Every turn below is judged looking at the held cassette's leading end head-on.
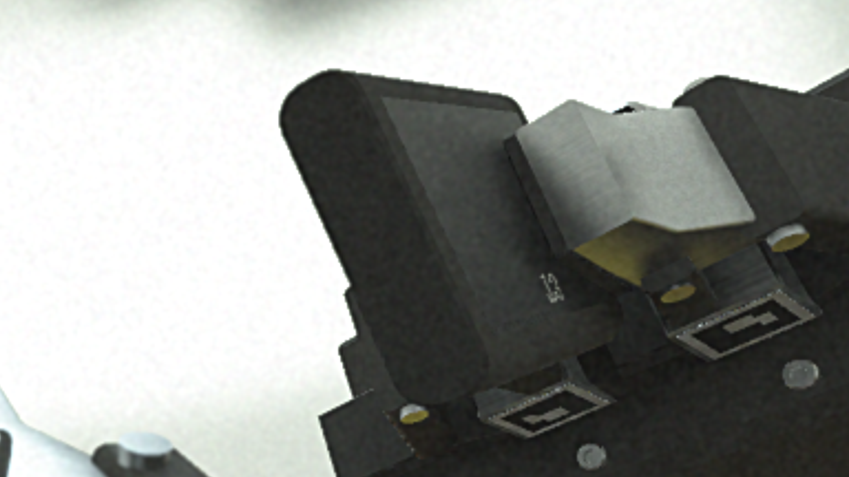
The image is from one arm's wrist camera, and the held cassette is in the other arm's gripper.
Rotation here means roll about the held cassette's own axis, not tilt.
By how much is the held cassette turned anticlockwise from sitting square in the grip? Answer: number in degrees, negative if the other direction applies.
-5
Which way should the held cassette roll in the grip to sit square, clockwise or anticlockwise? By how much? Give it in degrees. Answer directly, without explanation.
5 degrees anticlockwise
